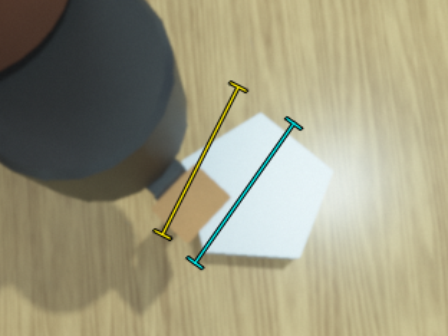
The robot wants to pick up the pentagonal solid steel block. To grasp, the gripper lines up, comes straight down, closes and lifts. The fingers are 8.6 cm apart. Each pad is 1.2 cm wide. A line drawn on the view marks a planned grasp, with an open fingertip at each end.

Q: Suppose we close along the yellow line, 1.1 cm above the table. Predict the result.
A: It slips out as the fingers close.
